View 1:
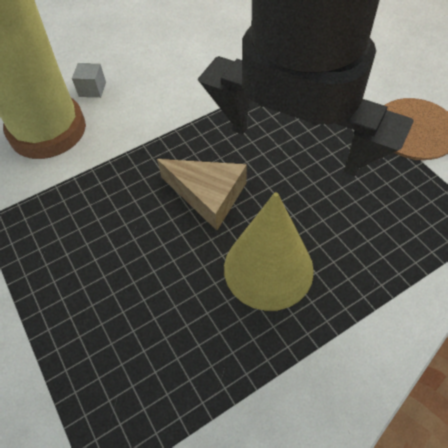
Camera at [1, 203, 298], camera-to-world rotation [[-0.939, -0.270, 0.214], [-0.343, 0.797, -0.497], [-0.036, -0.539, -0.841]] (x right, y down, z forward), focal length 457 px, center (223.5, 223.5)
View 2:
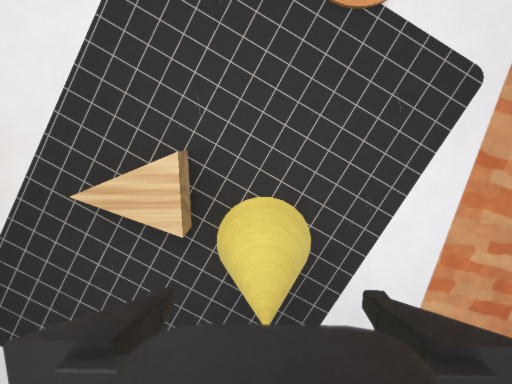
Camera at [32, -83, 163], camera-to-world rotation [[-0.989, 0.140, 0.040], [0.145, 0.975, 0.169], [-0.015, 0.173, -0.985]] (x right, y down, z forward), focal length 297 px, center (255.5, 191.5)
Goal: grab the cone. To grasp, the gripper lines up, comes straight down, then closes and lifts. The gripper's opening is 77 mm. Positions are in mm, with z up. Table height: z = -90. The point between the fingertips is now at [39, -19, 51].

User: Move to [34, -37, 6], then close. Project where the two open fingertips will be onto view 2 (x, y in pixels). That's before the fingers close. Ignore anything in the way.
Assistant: [199, 224] and [340, 225]

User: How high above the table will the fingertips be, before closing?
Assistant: 96 mm

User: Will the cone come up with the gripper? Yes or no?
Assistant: No

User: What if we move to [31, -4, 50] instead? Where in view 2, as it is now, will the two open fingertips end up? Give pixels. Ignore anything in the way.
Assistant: [198, 327] and [382, 329]

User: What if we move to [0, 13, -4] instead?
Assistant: [272, 291] and [400, 292]

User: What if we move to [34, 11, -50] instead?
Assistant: [225, 264] and [326, 265]

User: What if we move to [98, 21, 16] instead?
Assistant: [101, 344] and [239, 346]

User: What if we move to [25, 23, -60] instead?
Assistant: [240, 270] and [337, 271]

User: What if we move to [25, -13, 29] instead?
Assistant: [217, 282] and [377, 284]
